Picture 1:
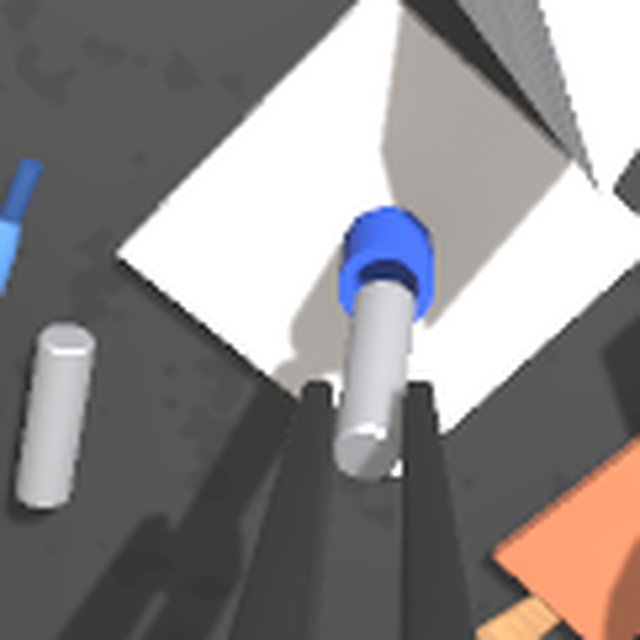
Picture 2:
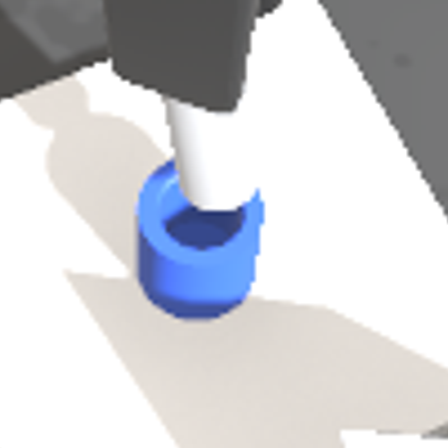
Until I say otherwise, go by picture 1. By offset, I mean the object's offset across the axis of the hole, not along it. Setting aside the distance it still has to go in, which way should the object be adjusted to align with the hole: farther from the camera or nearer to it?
Farther
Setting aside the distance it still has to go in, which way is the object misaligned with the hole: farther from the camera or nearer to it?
Nearer
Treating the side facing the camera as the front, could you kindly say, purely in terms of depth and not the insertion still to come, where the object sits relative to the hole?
In front of it
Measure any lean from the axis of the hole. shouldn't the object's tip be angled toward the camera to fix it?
no
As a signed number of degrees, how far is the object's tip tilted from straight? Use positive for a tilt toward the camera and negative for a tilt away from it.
+11°
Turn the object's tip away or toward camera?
away
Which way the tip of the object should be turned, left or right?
It should be turned to the left.
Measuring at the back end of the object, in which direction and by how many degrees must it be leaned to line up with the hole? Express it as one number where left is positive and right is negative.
-3°
